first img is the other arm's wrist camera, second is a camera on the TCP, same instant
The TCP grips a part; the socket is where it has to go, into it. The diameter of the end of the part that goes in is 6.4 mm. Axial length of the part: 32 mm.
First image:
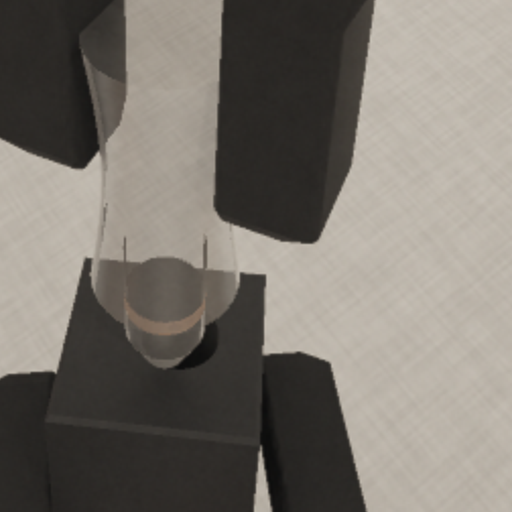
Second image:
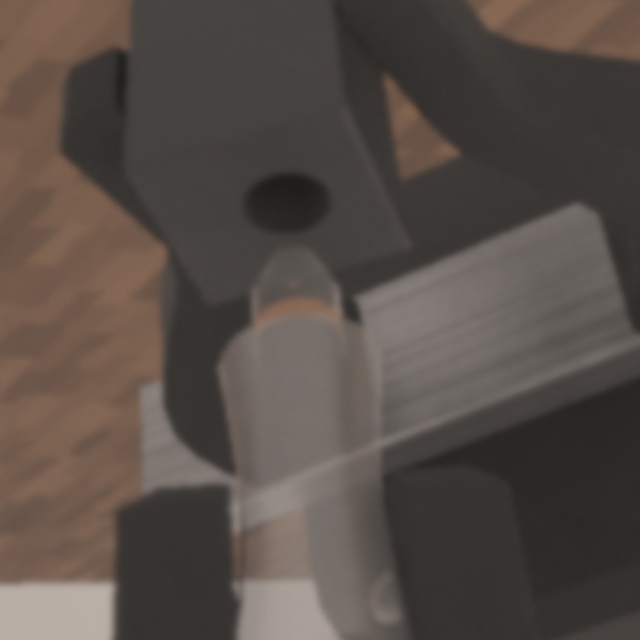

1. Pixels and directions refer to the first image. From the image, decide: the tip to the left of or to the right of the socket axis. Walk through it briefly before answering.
Tip at [164, 351], socket at [180, 335]
Gap along the axis ≈ 2.3 mm
Pushed straight in, it lands at [164, 369]
Its miss has a component of 15.2 px to the left
Scale that way ≈ 11.68 px/mm
Offset = 15.2 / 11.68 = 1.3 mm
=> Left
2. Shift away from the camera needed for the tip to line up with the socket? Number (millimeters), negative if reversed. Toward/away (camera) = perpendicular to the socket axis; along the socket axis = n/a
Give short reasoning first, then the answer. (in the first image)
The first image: tip at [164, 351], socket at [180, 335]
The second image: tip at [292, 260], socket at [287, 204]
Let g be the gap along the axis, d the offset away from the first image's camera, and s the offset to the right in the first image
s ≈ -1.3 mm
In the first image it looks -1.3 mm out along the axis: 0.61 g + 0.79 d + 0.01 s = -1.3
In the second image it looks 4.2 mm out along the axis: 0.74 g - 0.62 d - 0.25 s = 4.2
Solving: g = 2.4 mm, d = -3.4 mm
=> 3.4
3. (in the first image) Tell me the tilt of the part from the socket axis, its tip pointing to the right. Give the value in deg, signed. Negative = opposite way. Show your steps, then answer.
Tip at [164, 351]
30 mm back along its center line: [167, 59]
If it were straight, that would be at [167, 59]
The difference has a component of 0.0 px to the left
At about 14.99 px/mm, that's 0.0 / 14.99 = 0.0 mm
Its back end leans asin(0.0 / 30) = 0° that way
=> 0
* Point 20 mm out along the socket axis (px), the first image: [183, 163]
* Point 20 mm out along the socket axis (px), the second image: [304, 434]
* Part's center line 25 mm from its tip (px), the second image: [316, 571]
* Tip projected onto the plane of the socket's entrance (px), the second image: [290, 236]
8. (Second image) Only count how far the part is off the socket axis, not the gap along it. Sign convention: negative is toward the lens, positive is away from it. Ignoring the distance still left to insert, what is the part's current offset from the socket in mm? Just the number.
3.7
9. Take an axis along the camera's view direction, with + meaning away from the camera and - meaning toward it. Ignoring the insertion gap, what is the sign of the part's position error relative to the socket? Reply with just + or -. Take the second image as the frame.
+
